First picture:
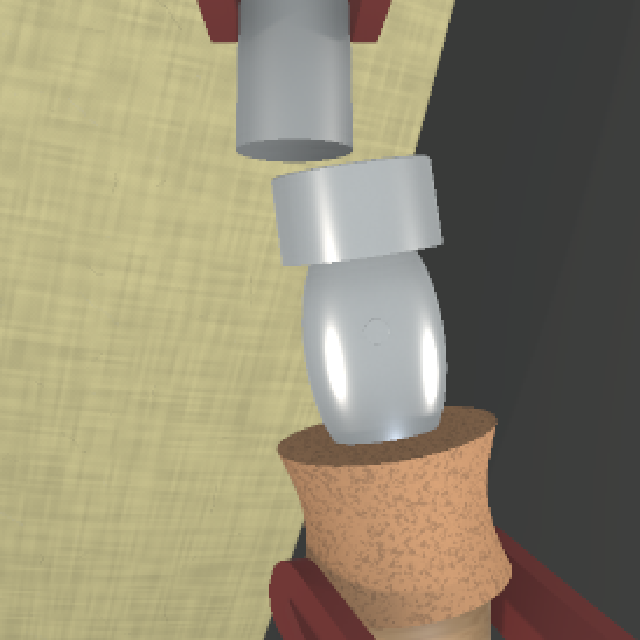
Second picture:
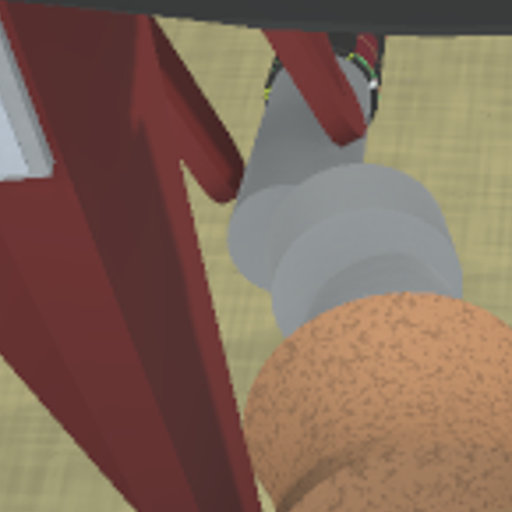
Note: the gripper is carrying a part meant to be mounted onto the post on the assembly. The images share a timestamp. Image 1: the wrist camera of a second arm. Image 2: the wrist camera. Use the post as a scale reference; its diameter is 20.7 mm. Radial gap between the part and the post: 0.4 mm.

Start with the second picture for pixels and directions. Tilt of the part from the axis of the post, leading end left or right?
Left
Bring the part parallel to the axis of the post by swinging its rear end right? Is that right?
No
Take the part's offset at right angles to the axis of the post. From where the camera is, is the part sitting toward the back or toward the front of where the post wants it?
front
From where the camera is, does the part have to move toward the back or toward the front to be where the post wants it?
back
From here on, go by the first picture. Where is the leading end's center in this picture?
(350, 168)
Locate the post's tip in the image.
(294, 151)
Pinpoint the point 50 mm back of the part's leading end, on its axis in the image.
(387, 438)
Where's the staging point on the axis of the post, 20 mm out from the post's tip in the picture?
(294, 264)
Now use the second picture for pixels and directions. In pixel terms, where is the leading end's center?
(356, 243)
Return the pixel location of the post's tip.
(289, 241)
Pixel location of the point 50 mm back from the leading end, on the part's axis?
(397, 428)
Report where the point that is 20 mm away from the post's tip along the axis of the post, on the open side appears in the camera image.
(277, 302)
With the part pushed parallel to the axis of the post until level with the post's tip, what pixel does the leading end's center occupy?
(357, 236)
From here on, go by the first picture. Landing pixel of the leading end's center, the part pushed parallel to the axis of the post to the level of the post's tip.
(350, 155)
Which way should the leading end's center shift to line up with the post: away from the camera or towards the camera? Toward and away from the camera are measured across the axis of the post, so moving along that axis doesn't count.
Towards
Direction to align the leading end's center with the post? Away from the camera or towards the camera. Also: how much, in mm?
Towards, 4.7 mm
